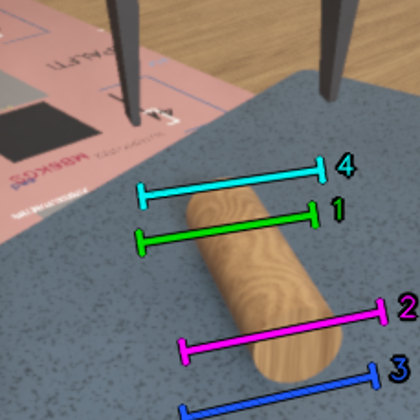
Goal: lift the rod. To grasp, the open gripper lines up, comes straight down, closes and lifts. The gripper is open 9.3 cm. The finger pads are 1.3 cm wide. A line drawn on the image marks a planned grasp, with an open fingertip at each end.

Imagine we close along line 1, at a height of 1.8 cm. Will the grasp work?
Yes
